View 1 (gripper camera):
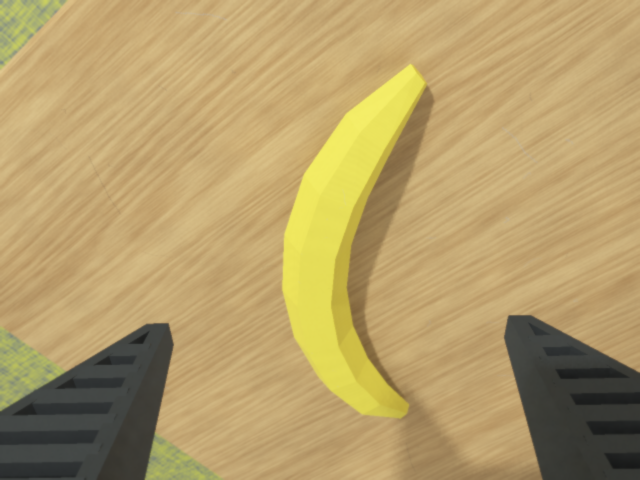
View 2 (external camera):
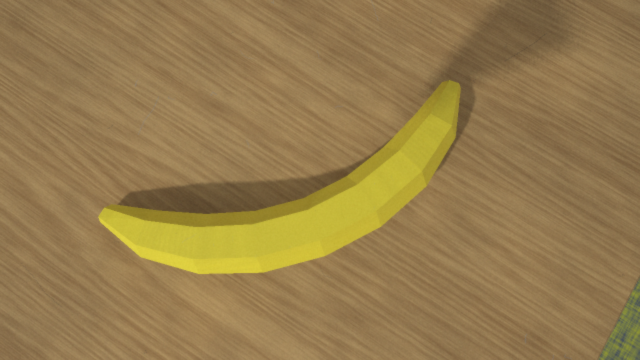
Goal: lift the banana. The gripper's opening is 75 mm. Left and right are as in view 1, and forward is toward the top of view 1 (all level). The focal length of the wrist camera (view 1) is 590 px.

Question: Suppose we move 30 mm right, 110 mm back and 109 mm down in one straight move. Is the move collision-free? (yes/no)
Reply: no
